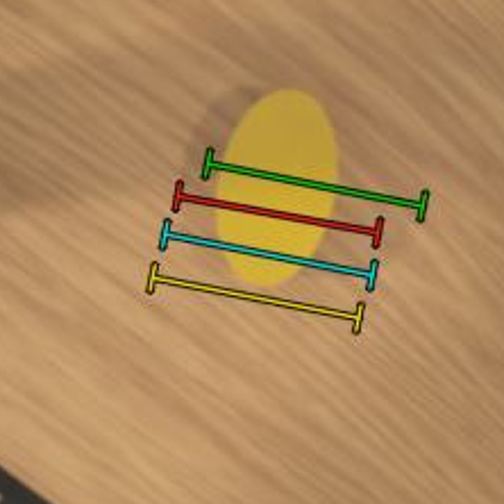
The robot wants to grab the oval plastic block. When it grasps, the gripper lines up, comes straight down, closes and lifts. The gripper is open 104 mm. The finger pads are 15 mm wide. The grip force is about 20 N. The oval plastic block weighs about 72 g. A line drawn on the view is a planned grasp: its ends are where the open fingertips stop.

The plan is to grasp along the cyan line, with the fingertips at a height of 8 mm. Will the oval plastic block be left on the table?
No
